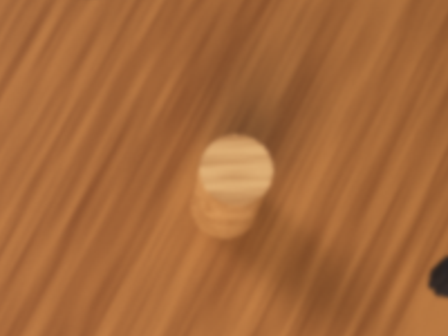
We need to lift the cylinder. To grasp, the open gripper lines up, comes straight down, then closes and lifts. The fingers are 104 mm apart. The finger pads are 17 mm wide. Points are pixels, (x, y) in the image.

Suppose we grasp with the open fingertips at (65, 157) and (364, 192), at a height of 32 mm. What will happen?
It's held firmly, and lifts cleanly.
